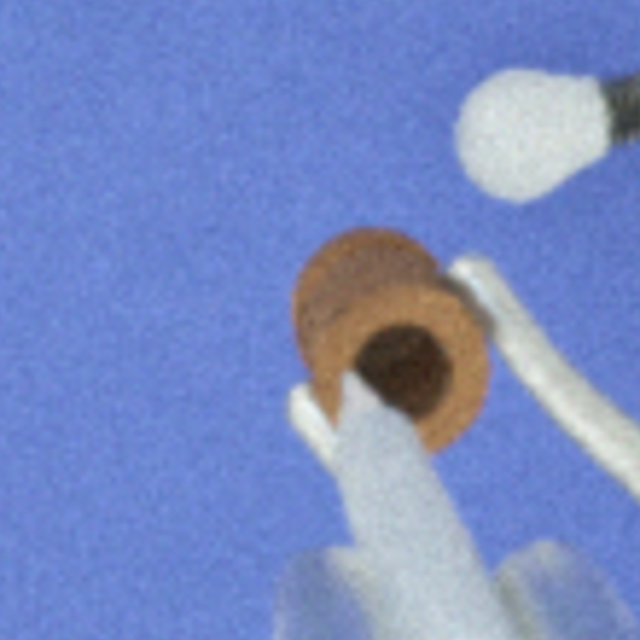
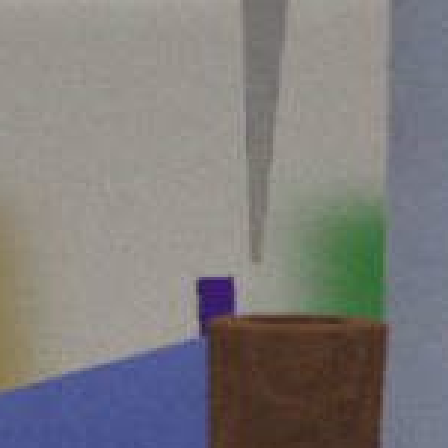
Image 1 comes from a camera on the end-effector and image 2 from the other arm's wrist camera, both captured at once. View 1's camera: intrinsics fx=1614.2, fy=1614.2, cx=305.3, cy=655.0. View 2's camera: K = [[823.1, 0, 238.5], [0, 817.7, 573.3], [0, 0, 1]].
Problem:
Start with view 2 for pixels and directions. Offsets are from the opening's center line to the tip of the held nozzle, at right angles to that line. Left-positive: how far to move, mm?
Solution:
-5.5 mm
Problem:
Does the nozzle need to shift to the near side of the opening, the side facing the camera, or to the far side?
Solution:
near
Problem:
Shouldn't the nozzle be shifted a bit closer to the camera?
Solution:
Yes
